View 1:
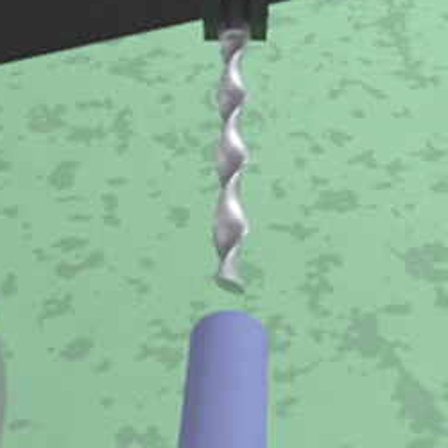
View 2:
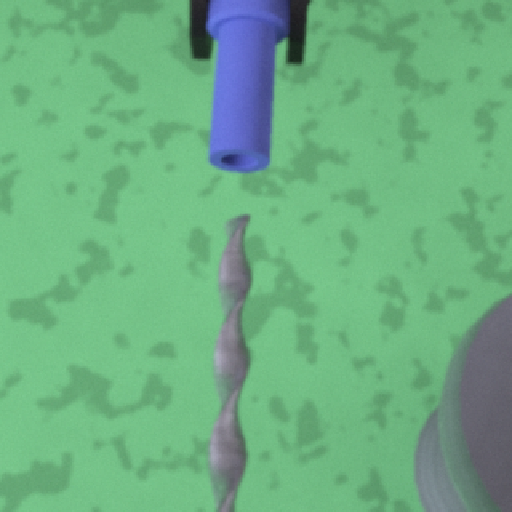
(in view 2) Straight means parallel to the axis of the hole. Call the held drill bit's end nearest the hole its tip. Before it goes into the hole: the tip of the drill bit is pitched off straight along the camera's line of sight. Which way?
Away from the lens
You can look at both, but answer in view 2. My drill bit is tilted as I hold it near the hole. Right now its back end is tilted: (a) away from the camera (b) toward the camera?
b
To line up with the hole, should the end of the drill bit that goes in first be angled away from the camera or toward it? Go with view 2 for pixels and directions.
toward
